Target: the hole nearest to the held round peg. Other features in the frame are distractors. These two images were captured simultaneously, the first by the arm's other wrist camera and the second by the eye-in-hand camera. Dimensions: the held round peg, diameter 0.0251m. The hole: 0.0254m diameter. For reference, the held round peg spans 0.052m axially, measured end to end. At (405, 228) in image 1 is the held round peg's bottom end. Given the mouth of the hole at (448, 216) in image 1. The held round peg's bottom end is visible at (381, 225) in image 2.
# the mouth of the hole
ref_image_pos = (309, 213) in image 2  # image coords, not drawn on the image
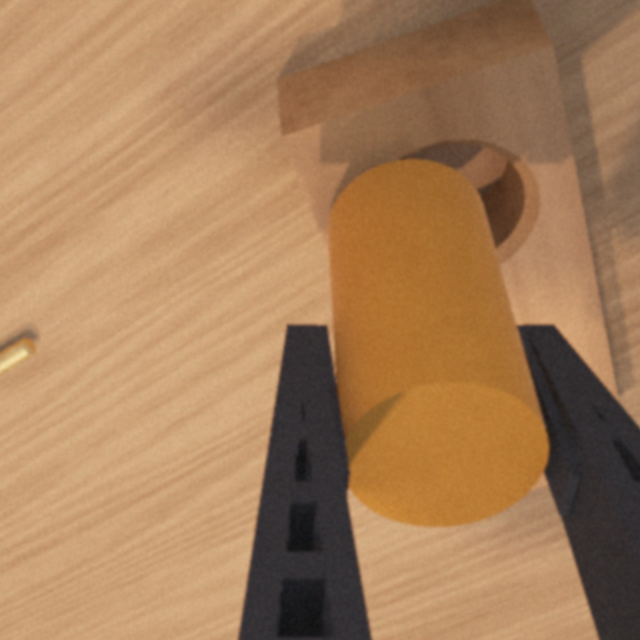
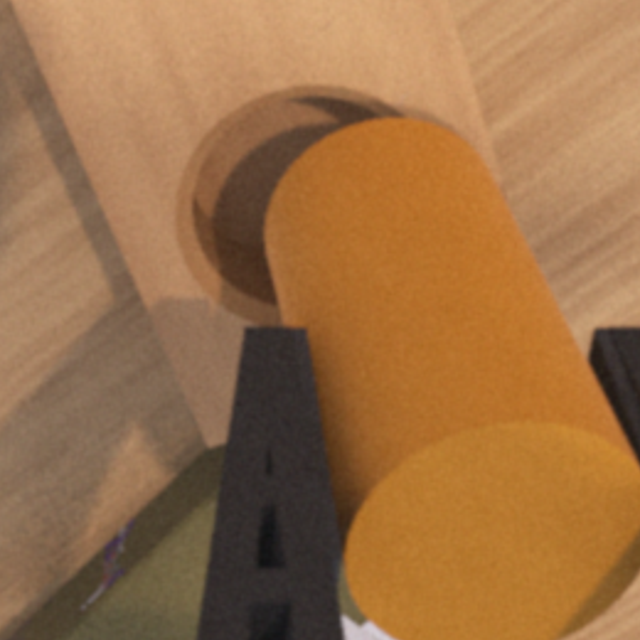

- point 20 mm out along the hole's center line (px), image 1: (470, 297)
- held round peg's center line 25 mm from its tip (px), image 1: (421, 323)
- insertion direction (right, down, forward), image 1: [0.00, -0.70, 0.71]
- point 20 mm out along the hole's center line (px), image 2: (329, 298)
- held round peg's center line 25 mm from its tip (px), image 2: (429, 356)
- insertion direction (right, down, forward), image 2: [0.00, -0.51, 0.86]
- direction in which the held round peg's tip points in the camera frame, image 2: [-0.05, -0.58, 0.81]
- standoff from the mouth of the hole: 3.2 mm
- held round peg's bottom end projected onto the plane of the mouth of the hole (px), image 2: (377, 213)
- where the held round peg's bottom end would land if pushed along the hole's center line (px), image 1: (403, 216)
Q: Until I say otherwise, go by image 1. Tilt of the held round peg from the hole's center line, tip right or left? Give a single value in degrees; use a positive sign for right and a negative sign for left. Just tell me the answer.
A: 1
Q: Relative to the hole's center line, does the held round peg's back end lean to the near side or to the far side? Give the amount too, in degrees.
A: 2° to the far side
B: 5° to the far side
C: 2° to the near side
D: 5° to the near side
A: D
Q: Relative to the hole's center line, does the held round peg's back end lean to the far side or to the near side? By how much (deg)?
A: near side, 5°
